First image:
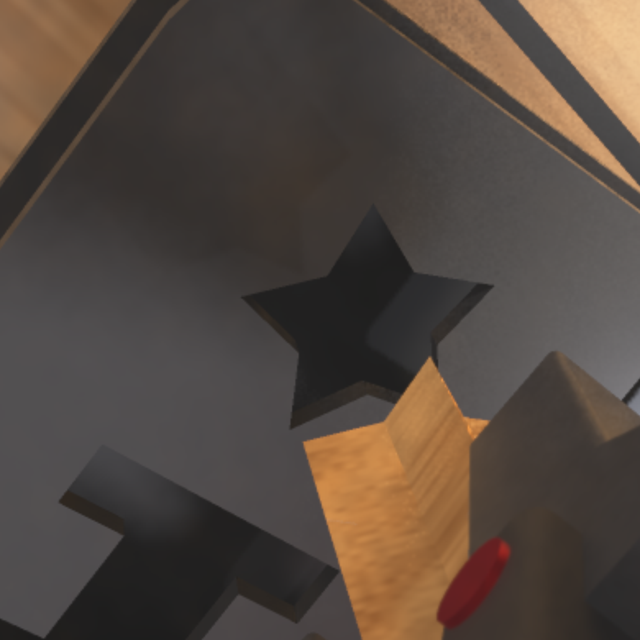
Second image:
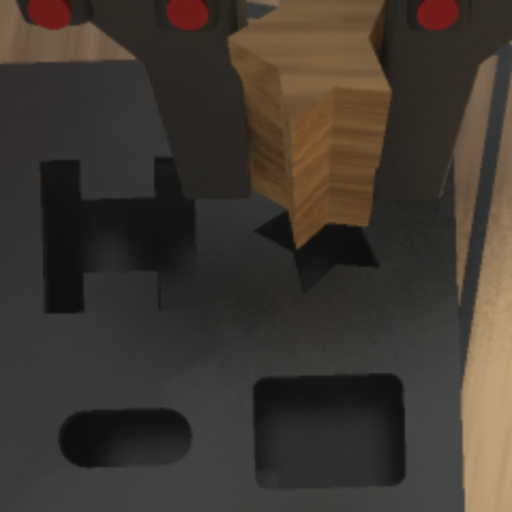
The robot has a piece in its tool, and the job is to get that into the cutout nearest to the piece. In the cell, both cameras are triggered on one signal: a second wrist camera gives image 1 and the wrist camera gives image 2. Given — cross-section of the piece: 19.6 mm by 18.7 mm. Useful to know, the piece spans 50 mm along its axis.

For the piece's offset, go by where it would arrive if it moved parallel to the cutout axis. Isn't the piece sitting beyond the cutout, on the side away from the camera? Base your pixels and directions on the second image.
No

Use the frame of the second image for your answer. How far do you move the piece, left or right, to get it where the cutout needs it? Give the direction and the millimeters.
1.2 mm right

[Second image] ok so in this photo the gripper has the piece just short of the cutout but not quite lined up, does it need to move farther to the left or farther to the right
farther to the right

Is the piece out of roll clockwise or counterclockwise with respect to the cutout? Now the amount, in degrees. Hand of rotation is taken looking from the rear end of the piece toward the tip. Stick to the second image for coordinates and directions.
Clockwise, 2°

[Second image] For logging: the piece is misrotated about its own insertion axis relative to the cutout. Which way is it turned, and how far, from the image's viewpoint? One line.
clockwise 2 degrees

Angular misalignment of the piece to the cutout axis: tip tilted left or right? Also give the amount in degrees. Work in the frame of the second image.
0°

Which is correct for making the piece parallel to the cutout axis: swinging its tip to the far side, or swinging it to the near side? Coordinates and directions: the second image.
Near side

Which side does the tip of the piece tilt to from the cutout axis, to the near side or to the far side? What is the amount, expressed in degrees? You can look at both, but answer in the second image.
Far side, 2°
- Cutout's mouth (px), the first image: [369, 329]
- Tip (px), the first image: [420, 468]
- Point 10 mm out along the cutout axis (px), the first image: [387, 376]
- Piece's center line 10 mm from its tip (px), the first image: [450, 538]
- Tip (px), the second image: [316, 188]
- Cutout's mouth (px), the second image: [322, 228]
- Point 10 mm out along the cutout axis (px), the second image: [323, 208]
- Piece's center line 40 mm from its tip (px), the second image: [317, 77]
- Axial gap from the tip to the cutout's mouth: 23.0 mm
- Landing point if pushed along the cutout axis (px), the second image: [316, 236]
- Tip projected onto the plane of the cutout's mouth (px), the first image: [373, 346]

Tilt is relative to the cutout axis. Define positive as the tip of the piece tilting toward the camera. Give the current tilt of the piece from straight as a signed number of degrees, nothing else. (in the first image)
2

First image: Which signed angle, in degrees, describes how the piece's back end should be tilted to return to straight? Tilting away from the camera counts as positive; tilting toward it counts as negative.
-2°
